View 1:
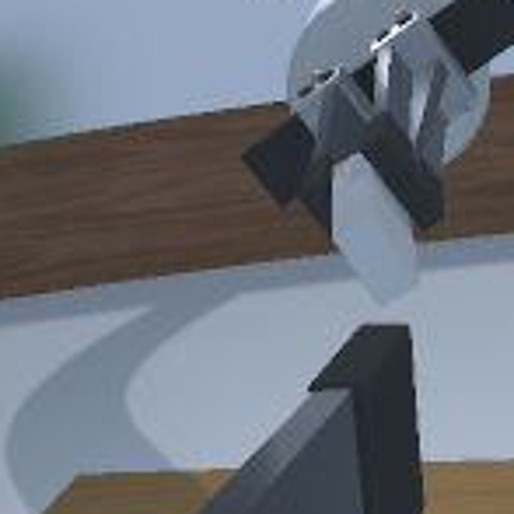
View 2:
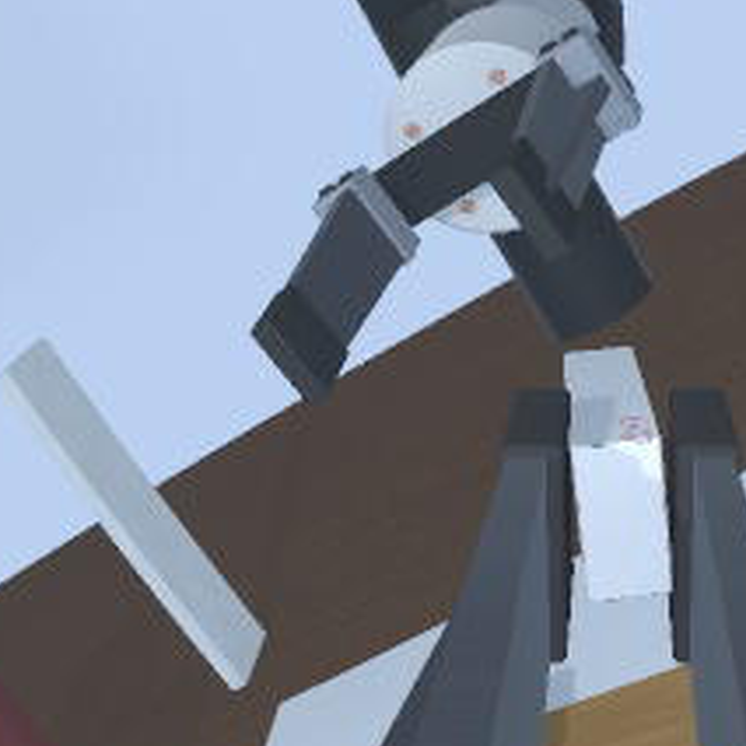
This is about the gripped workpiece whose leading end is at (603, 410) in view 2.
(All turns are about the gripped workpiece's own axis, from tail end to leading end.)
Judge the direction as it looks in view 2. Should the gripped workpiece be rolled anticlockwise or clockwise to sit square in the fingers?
clockwise

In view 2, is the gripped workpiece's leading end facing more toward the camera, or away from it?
away

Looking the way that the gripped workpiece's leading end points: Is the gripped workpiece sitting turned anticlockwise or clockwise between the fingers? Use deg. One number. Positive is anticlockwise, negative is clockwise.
5
